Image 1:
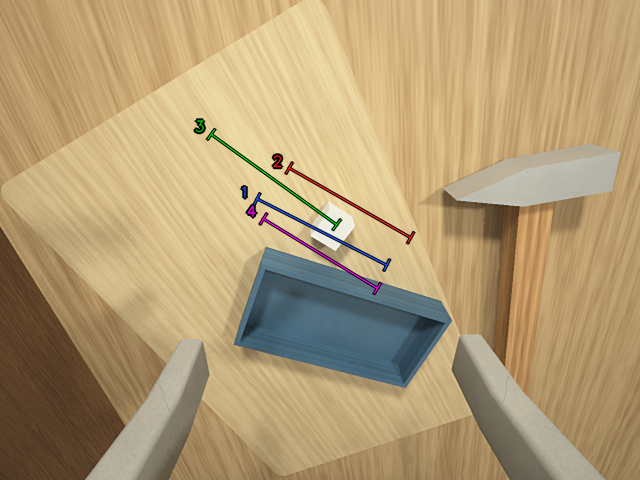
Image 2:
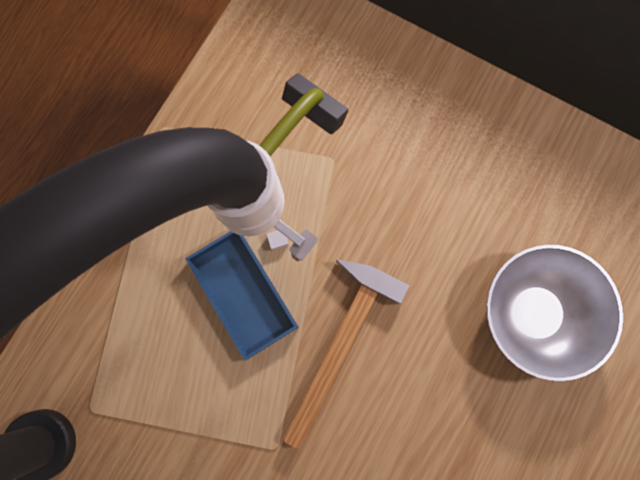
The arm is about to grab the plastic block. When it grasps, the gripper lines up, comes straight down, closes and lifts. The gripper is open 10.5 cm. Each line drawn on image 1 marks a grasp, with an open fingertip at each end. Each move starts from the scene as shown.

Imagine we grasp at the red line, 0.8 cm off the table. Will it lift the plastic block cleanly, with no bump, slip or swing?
No.

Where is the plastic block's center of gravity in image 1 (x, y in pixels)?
(332, 226)

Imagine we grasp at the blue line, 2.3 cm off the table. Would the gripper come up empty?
Yes
